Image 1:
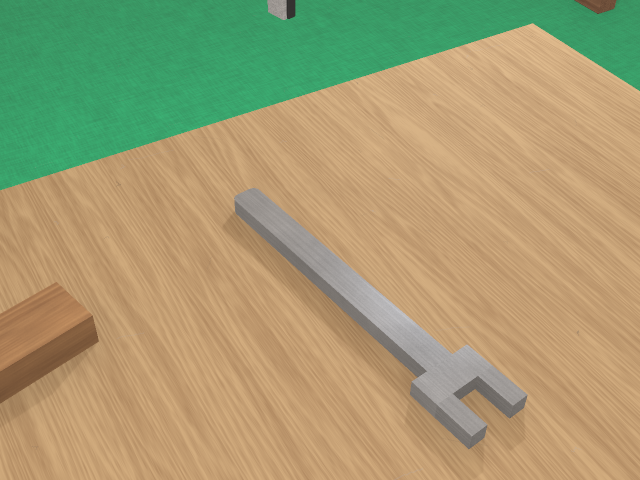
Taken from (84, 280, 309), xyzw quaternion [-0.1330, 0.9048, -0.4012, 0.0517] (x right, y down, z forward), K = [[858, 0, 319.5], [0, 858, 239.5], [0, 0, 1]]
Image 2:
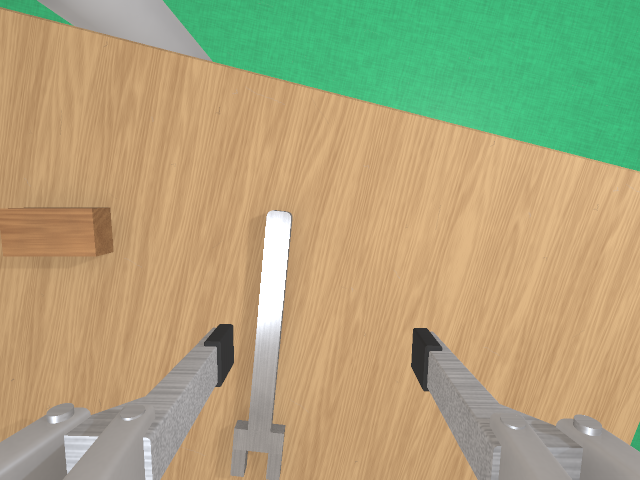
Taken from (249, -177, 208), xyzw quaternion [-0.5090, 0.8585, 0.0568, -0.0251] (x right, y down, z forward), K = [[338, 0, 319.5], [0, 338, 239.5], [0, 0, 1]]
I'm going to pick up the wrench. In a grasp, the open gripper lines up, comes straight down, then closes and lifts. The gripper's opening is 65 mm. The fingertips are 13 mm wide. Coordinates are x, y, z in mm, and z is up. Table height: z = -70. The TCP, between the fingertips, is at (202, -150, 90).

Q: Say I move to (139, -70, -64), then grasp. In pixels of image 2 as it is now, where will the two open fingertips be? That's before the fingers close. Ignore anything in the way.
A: (239, 371) and (315, 373)

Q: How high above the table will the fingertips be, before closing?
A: 6 mm

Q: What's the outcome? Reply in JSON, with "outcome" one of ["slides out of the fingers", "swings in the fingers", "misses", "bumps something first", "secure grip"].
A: {"outcome": "secure grip"}
